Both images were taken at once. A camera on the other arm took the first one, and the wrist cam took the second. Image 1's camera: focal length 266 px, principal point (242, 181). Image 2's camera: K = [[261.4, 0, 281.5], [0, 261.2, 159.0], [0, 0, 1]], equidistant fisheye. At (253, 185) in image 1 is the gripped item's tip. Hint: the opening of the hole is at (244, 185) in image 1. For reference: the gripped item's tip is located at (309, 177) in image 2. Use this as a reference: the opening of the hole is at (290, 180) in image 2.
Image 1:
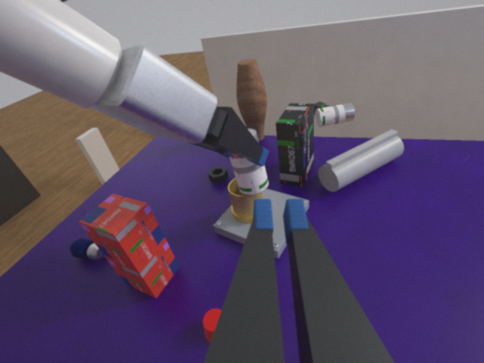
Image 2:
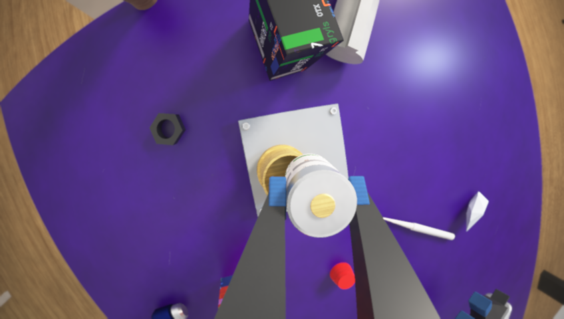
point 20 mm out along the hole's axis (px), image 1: (241, 171)
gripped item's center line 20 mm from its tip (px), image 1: (249, 170)
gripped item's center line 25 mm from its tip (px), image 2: (313, 186)
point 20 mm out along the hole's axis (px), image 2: (295, 187)
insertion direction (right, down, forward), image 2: [-0.14, -0.15, 0.98]
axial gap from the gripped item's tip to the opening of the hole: 3 mm
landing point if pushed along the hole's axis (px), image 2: (308, 176)
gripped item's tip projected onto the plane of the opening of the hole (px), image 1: (254, 188)
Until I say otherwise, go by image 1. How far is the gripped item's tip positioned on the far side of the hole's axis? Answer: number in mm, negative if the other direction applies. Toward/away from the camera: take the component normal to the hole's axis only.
-8
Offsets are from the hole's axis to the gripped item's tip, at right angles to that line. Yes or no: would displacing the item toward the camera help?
No
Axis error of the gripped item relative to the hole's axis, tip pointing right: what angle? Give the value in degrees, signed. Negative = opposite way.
+5.1
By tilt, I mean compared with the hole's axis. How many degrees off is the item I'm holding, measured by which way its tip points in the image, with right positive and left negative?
5.1°
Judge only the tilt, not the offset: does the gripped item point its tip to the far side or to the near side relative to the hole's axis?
near side
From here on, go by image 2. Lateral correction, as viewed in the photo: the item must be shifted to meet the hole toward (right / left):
Left
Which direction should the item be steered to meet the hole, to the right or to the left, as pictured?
It should be steered to the left.
